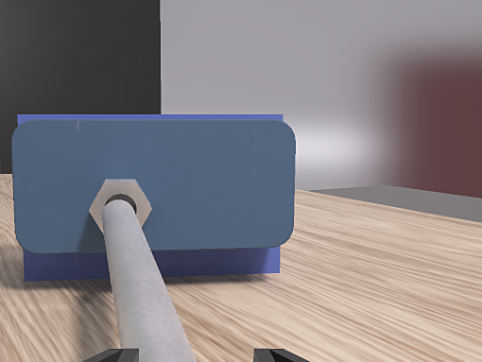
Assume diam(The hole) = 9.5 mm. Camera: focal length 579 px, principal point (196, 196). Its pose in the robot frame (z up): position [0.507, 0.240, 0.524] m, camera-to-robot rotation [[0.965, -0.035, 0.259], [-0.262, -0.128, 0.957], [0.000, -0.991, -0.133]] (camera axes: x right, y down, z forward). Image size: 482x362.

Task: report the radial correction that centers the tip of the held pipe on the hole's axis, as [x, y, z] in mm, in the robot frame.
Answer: [0.6, -0.1, 0.5]
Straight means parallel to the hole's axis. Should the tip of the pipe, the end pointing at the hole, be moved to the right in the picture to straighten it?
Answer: Yes
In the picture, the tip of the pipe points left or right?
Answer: left
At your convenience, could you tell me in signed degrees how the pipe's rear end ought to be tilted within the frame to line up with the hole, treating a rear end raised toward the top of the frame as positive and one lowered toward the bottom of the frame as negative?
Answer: +3°
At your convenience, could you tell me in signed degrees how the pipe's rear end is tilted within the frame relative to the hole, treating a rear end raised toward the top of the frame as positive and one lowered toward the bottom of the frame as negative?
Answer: -3°
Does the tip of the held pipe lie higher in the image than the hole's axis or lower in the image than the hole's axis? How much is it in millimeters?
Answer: 1 mm lower
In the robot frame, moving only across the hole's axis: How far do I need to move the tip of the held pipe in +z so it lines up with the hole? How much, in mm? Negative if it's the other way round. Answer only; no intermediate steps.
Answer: 1
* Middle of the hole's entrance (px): (120, 210)
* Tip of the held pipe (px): (118, 216)
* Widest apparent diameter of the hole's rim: 33 px
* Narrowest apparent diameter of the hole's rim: 32 px
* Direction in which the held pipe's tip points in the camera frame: [-0.19, -0.18, 0.96]
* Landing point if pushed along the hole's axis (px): (118, 211)
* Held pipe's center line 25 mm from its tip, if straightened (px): (117, 233)
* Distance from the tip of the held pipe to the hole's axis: 1 mm
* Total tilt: 5 degrees
